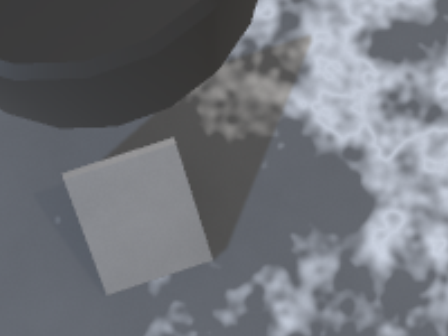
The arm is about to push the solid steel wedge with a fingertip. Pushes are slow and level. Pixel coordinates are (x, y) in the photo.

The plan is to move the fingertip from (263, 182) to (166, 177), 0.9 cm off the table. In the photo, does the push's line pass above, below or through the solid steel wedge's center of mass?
Above it

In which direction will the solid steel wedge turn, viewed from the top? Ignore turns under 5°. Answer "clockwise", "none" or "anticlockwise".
anticlockwise
